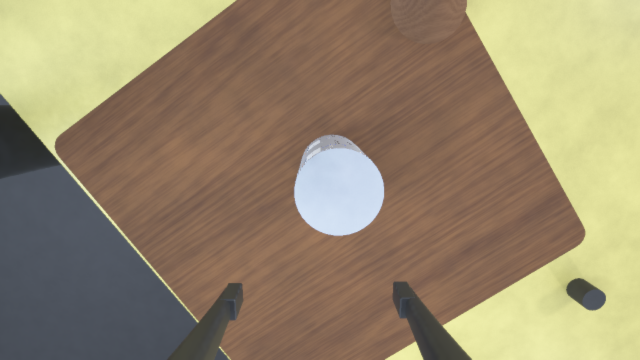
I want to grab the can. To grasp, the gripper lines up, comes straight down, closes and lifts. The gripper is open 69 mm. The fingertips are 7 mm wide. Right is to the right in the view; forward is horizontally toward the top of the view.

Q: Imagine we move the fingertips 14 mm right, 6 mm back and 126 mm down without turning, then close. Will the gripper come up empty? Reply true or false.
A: true

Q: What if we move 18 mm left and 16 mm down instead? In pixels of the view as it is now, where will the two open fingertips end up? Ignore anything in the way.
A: (214, 276) and (351, 275)

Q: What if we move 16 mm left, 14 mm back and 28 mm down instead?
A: (226, 288) and (352, 287)

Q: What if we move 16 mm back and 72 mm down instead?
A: (266, 258) and (368, 257)
